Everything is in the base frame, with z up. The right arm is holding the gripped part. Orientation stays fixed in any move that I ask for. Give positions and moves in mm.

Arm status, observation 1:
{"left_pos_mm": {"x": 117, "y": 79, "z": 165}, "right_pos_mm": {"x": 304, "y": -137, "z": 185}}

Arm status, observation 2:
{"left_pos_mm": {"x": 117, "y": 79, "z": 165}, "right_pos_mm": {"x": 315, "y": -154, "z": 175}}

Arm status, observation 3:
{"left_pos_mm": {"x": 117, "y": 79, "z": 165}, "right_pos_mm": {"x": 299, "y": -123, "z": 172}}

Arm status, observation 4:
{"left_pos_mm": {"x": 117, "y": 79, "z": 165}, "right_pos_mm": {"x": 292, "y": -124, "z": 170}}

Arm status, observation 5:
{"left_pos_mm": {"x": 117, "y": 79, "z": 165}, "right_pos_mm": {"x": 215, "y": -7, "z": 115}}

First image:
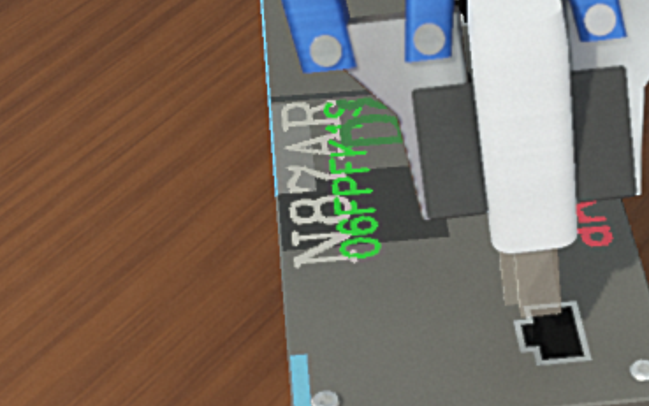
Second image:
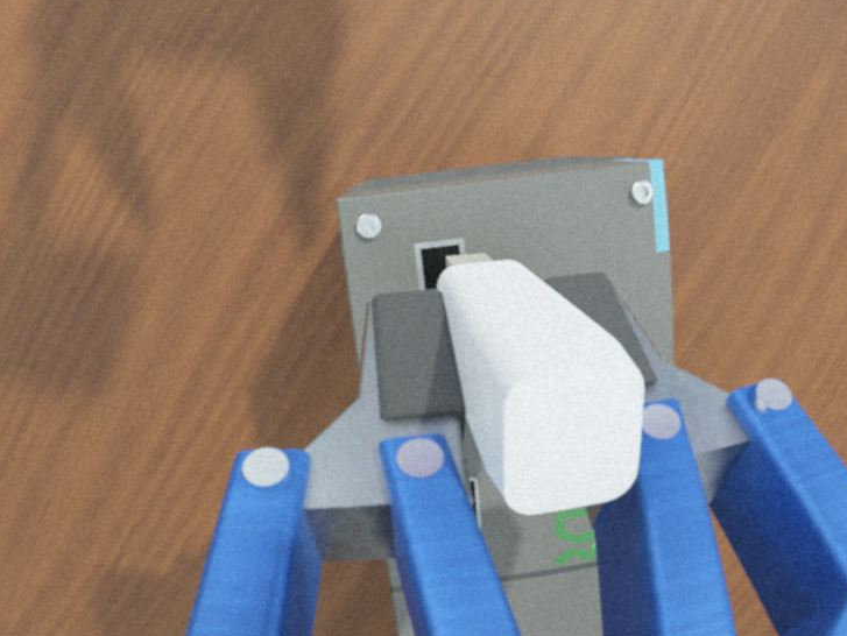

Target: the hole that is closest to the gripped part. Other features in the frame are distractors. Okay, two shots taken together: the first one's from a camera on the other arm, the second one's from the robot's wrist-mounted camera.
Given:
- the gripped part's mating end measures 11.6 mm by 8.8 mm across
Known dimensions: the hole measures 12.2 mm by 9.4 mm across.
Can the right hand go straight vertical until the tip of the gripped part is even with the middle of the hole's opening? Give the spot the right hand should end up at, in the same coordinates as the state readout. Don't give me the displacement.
{"x": 215, "y": -7, "z": 105}
